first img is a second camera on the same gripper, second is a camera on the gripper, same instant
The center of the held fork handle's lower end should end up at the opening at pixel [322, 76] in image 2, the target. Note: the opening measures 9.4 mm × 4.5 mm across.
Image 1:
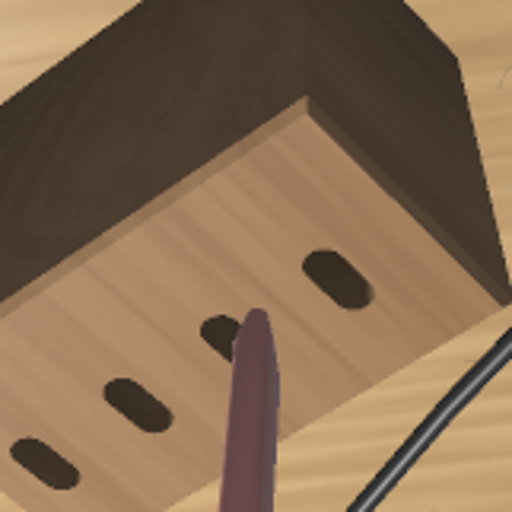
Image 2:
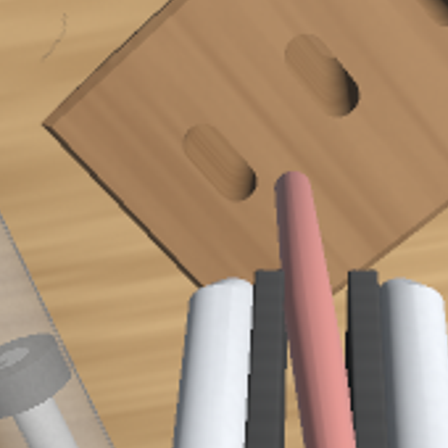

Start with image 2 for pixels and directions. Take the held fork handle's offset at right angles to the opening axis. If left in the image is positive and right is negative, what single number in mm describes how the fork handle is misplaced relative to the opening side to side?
+2.6 mm
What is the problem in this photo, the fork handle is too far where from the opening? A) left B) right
A
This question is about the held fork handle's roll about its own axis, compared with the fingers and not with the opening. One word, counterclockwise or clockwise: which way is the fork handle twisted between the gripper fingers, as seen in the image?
counterclockwise
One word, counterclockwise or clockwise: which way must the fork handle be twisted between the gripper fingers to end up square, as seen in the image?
clockwise
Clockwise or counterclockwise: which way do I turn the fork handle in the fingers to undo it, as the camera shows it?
clockwise
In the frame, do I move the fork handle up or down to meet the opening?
up
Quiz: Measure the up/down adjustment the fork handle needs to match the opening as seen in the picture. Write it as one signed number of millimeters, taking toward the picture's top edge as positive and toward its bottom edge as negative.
+10.7 mm
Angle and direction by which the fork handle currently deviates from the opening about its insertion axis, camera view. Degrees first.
29.8° clockwise
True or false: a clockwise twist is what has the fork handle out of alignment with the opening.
True
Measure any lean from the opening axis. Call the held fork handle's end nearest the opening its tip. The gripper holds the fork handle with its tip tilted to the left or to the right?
The tip is tilted to the left.
